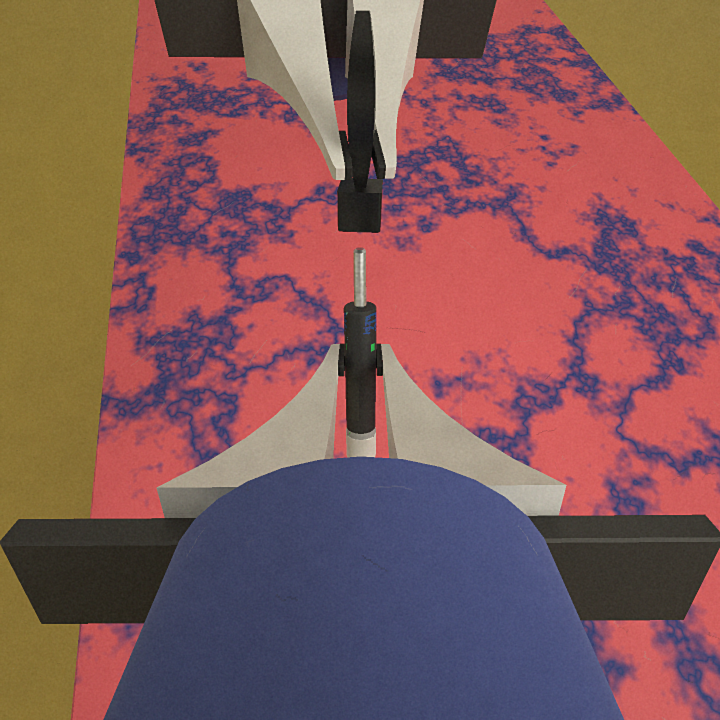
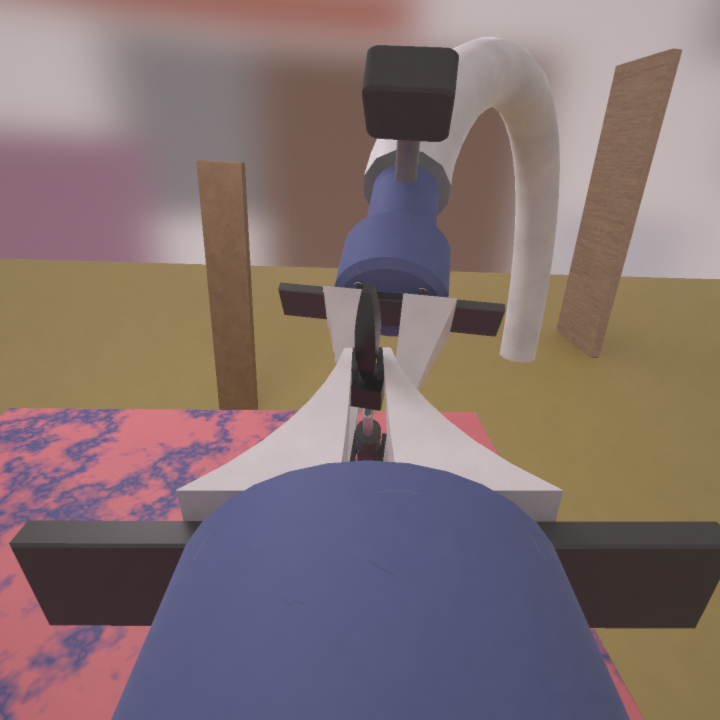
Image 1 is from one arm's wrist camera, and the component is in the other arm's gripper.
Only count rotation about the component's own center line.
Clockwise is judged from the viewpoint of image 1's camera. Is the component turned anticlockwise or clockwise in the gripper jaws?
clockwise
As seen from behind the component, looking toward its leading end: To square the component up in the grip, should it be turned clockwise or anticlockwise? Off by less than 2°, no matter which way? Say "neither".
anticlockwise
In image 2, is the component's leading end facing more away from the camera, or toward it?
away
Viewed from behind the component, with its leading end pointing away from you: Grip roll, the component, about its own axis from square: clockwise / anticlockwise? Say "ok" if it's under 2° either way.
clockwise
